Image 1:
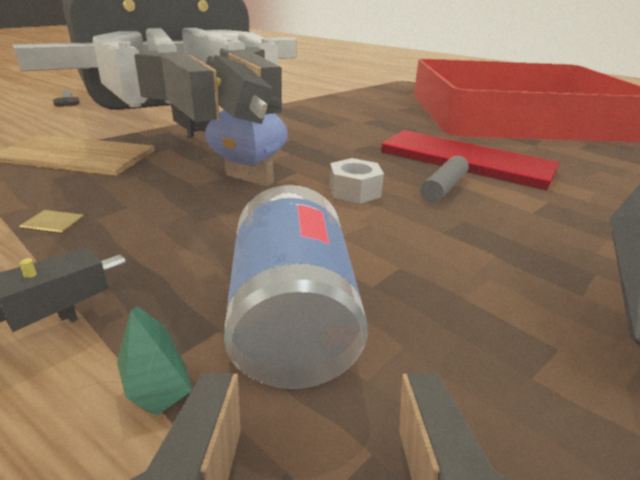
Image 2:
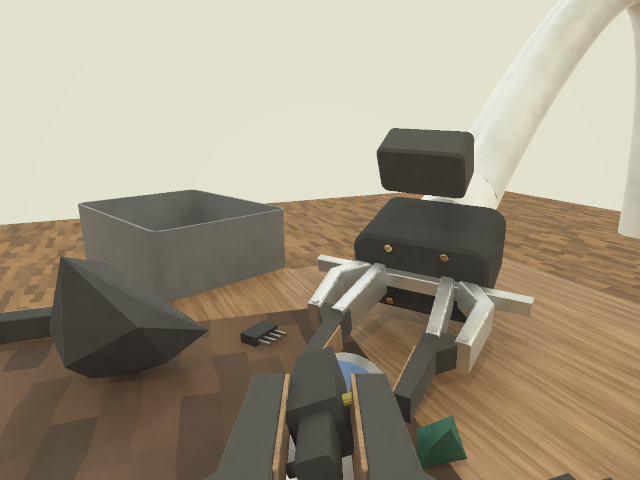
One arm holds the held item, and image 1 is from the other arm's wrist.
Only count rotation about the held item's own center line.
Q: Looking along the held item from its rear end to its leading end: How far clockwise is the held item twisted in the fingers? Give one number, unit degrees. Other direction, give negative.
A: -19
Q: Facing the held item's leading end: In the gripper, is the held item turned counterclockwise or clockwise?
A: clockwise
